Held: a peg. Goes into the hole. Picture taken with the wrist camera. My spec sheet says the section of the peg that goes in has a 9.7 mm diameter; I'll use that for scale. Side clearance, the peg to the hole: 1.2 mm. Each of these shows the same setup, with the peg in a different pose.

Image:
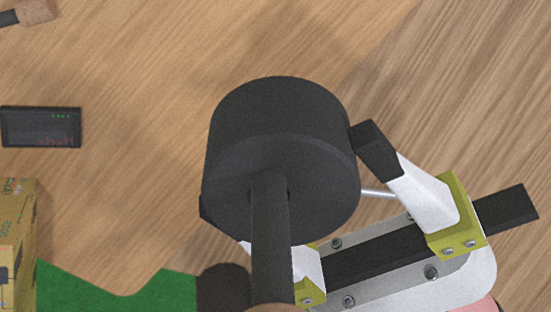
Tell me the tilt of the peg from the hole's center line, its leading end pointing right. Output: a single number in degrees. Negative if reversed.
-2
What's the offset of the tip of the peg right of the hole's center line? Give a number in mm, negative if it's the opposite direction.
0.0

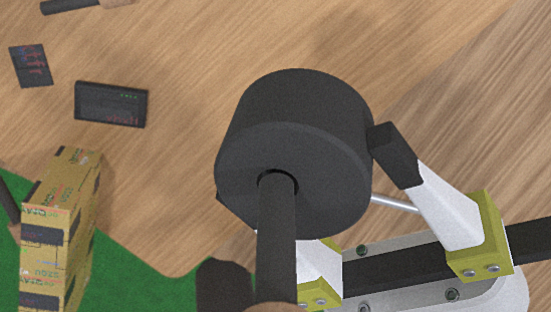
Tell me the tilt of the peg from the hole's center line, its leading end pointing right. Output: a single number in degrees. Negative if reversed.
-10

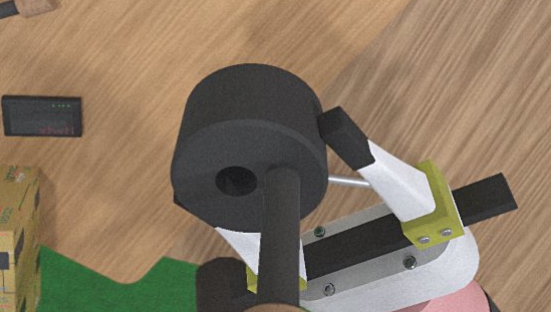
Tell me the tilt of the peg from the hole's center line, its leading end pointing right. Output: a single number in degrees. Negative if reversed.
1
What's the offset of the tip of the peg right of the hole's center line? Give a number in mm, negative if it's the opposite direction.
12.6

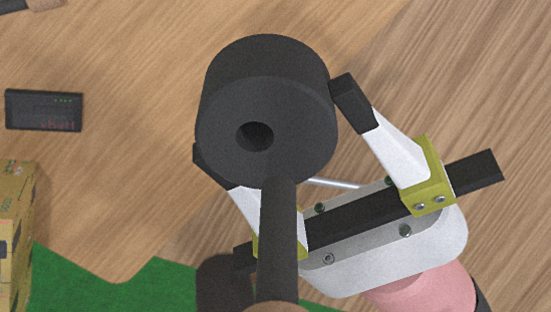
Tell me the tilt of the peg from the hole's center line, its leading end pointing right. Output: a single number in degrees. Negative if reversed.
1
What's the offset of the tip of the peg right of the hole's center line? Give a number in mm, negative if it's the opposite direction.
7.4

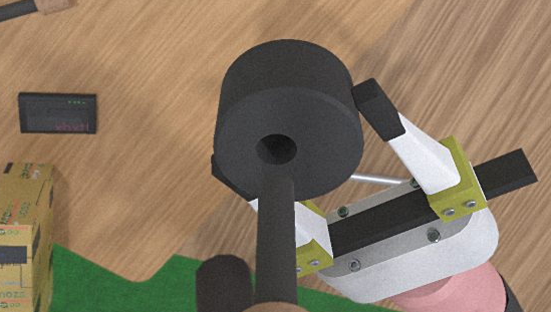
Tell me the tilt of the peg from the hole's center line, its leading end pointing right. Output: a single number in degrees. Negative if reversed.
0
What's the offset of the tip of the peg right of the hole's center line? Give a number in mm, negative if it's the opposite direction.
0.0

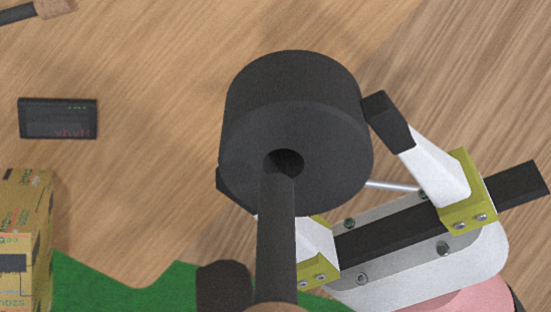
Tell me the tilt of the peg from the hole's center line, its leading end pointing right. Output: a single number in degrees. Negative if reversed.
0
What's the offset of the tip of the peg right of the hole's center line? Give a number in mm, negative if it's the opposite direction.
-2.0

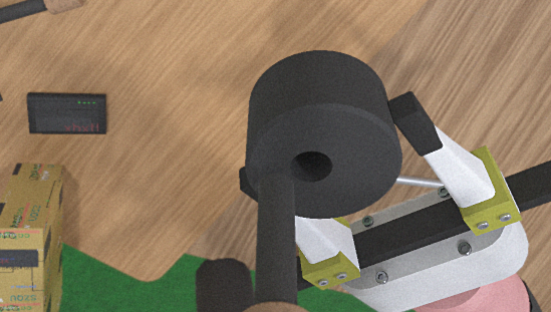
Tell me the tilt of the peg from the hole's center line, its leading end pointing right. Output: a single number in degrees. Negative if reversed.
0
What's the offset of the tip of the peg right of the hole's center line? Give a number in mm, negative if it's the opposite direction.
-9.9

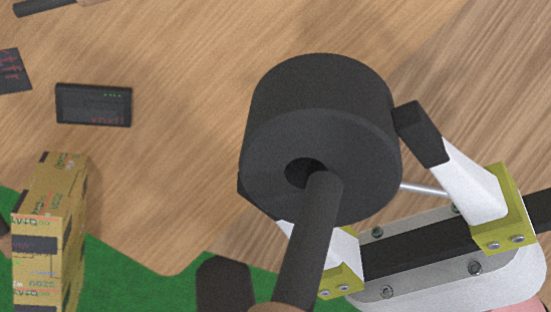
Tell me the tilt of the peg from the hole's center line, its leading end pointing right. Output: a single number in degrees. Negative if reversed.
11
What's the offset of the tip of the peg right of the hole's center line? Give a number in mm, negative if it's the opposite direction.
5.4
